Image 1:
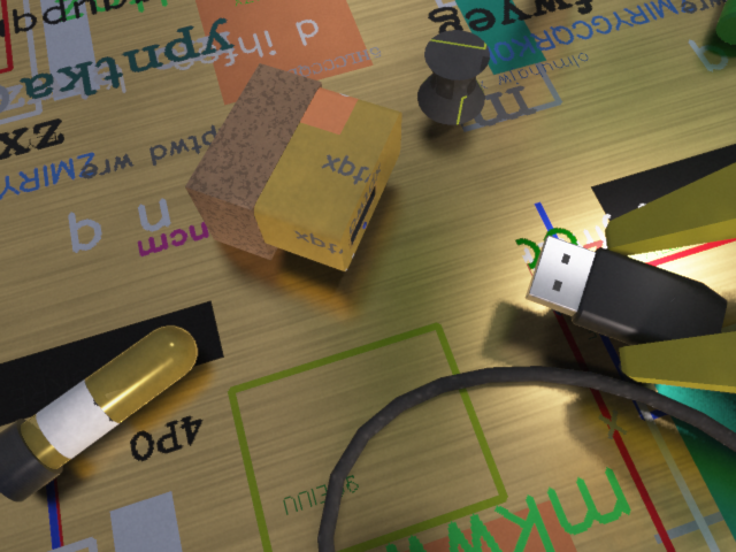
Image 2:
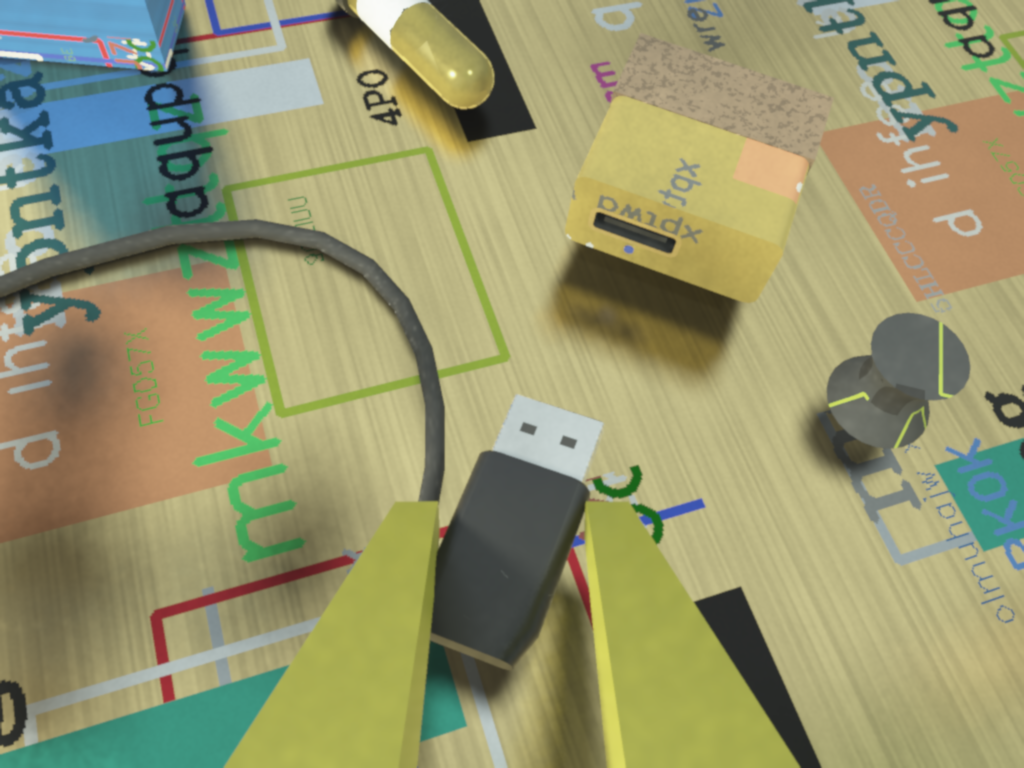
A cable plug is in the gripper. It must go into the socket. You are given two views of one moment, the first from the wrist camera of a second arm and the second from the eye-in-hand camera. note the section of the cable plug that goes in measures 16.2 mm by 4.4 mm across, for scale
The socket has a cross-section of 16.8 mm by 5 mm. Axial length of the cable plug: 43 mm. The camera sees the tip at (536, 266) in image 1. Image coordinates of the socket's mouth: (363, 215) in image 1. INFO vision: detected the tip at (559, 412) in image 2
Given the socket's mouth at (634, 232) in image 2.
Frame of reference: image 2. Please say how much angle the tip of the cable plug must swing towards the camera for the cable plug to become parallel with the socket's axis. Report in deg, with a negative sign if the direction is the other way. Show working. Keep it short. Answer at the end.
If it were straight, the cable plug would be seen about 63° from end-on
It's seen about 66° from end-on
Its tail end leans 66 - 63 = 3° further from the camera, so its tip points nearer to the camera
Final answer: -3
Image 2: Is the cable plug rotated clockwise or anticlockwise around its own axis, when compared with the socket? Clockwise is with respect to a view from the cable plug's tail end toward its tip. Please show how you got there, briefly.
Across its tip, its midline runs from (515, 398) to (604, 427)
Matched to the socket, that would run from (515, 396) to (603, 429)
So it's rolled about 6° anticlockwise
Final answer: Anticlockwise
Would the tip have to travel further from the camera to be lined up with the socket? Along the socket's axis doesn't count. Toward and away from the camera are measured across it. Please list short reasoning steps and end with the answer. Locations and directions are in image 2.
Image 2: tip at (559, 412), socket at (634, 232)
Image 1: tip at (536, 266), socket at (363, 215)
Let g be the gap along the axis, d the offset away from image 2's camera, and s the offset to the right in image 2
s ≈ -0.2 mm
In image 2 it looks 32.8 mm out along the axis: 0.78 g + 0.63 d = 32.8
In image 1 it looks 43.4 mm out along the axis: 0.98 g + 0.18 d + 0.11 s = 43.4
Solving: g = 45.0 mm, d = -3.6 mm
Final answer: Yes
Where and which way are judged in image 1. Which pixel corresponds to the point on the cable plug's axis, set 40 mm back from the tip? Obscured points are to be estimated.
(702, 326)
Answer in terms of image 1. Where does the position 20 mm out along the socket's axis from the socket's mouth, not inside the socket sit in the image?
(436, 240)
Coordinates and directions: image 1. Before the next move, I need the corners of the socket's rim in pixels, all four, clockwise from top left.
(375, 184), (375, 194), (351, 246), (350, 237)
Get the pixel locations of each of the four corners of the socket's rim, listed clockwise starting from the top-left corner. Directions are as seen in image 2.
(596, 210), (677, 239), (671, 254), (592, 226)
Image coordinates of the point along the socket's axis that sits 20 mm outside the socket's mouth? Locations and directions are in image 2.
(602, 310)
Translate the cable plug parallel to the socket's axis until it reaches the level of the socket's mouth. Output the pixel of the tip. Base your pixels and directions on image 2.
(637, 221)
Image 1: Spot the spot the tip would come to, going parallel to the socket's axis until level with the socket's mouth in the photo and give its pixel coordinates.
(362, 208)
